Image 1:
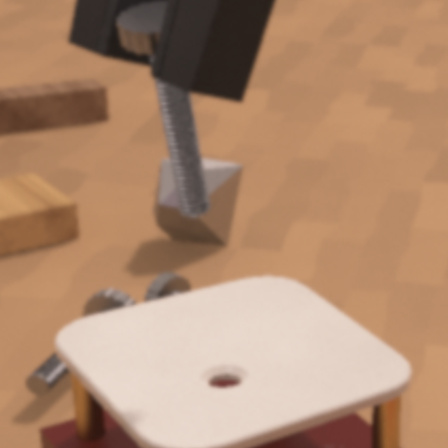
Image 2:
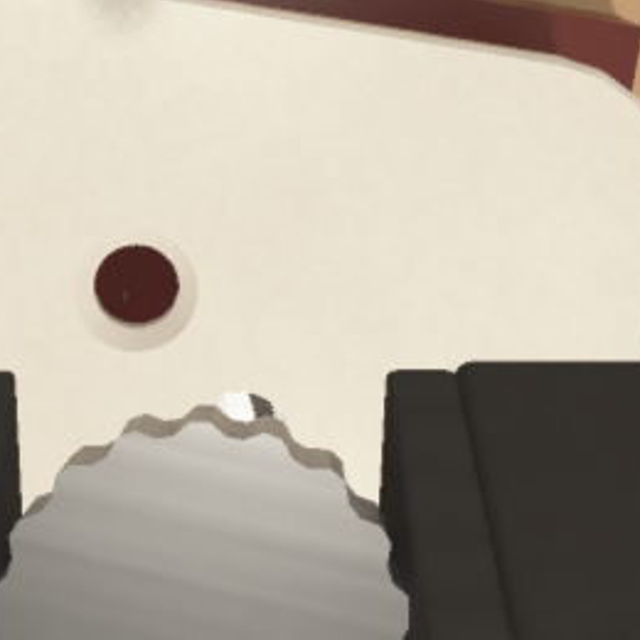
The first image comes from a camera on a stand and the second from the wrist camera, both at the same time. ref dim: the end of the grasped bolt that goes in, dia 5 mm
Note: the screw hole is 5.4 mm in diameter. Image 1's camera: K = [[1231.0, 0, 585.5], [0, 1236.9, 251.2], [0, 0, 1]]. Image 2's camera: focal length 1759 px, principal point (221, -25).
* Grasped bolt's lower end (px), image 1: (195, 210)
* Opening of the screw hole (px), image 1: (224, 376)
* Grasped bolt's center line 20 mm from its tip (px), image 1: (174, 98)
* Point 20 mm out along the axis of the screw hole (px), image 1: (221, 267)
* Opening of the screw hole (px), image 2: (135, 290)
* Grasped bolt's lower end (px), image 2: (240, 443)
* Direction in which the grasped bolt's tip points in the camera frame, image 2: [0.05, 0.10, 0.99]
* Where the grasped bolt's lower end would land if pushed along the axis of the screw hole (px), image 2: (228, 285)
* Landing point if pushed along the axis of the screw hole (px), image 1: (202, 364)
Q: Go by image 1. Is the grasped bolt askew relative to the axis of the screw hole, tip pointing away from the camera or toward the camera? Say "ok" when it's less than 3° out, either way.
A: Away
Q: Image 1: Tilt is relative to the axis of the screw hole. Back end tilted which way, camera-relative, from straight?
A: Toward the camera.
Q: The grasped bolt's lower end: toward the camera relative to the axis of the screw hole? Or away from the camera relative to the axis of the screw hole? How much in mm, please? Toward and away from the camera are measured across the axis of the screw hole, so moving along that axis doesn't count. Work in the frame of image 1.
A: 4.6 mm away
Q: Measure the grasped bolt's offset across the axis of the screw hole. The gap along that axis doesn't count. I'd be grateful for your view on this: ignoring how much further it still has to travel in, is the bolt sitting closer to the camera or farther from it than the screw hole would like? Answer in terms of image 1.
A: farther
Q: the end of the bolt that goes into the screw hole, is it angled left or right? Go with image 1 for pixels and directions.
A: right
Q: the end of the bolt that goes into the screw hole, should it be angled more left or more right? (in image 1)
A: left
